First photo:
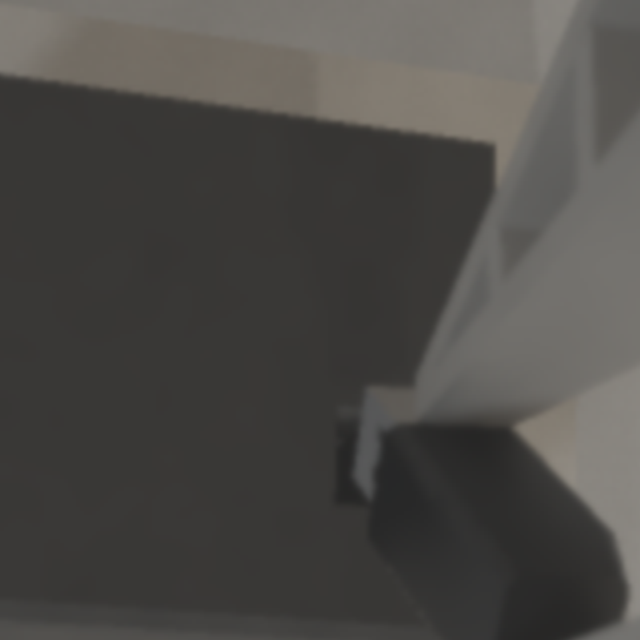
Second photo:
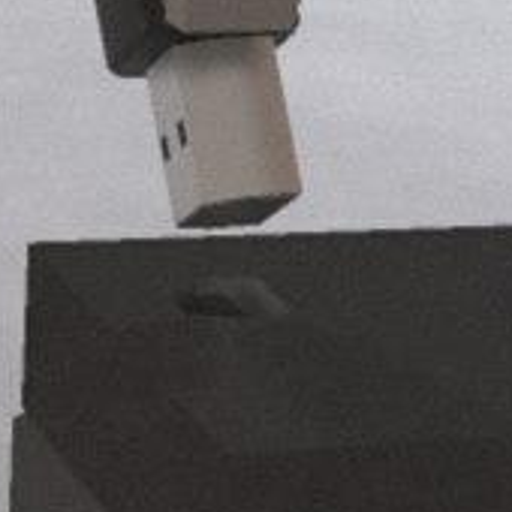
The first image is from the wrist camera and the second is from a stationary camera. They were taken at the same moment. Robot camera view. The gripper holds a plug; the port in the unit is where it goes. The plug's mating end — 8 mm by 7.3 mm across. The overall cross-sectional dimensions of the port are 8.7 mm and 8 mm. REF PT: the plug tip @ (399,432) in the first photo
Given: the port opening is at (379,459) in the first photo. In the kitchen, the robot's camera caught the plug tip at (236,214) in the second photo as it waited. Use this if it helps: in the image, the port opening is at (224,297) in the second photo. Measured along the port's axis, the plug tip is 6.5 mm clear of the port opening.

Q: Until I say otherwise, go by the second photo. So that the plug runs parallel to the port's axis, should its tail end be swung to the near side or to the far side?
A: near side
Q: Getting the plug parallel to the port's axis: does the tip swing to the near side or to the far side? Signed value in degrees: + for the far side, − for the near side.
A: 30
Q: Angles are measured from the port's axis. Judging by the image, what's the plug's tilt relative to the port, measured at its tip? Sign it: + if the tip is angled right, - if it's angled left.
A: 14°
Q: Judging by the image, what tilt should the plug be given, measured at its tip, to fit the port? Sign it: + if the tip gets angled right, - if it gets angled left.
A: -14°
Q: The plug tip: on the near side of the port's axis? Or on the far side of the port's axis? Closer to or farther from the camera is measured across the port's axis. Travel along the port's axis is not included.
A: near side
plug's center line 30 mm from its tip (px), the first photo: (519,580)
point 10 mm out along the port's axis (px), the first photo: (413,434)
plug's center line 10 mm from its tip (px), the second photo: (210,80)
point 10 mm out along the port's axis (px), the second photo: (233,163)
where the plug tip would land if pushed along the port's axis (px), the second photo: (230,301)
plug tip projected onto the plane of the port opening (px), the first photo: (378,449)
